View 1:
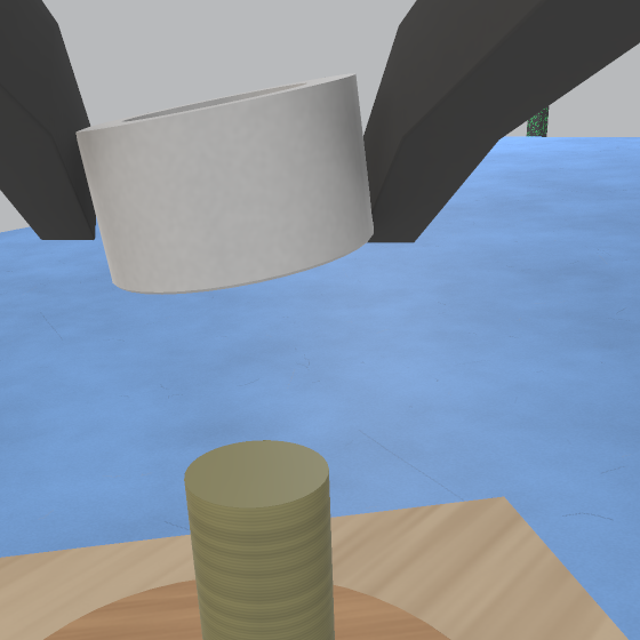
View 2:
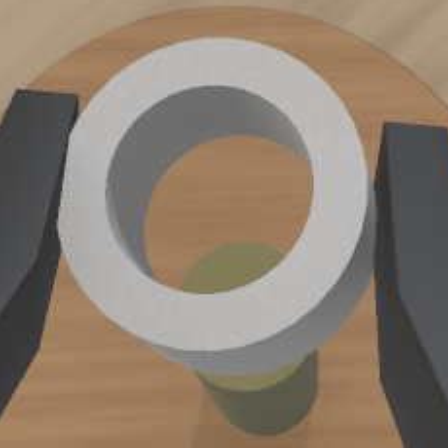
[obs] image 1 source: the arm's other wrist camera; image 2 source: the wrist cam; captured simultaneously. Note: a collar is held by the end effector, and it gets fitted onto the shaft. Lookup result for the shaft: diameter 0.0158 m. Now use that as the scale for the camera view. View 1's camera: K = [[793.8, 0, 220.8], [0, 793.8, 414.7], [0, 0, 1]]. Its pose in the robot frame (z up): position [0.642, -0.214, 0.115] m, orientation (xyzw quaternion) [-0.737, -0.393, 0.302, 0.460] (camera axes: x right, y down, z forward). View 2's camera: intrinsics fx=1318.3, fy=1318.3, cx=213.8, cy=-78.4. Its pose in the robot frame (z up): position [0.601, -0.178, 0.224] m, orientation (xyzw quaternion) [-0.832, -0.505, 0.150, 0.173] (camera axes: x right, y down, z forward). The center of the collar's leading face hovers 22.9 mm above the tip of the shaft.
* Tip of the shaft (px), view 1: (256, 471)
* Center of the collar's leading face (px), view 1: (241, 254)
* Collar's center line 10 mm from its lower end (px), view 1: (223, 154)
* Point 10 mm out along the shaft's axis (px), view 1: (249, 386)
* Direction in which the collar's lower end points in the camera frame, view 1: [0.19, 0.90, 0.39]
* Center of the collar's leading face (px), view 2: (236, 227)
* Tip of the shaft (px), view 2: (244, 314)
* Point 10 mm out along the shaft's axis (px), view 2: (239, 298)
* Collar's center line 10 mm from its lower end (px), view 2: (218, 200)
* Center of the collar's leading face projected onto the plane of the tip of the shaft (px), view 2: (248, 275)
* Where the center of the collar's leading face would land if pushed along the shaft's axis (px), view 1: (256, 453)
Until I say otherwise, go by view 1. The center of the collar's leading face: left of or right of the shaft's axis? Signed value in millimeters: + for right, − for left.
0.2
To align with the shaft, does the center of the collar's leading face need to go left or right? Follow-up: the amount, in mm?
0.2 mm left
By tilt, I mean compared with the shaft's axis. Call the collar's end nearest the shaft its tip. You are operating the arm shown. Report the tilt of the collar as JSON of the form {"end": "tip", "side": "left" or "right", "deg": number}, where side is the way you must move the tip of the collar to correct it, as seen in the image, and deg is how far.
{"end": "tip", "side": "left", "deg": 6}
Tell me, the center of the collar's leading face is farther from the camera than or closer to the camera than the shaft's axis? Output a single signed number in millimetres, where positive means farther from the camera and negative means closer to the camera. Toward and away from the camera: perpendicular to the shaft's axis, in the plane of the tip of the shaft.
4.3
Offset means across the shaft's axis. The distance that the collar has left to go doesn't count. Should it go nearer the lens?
Yes
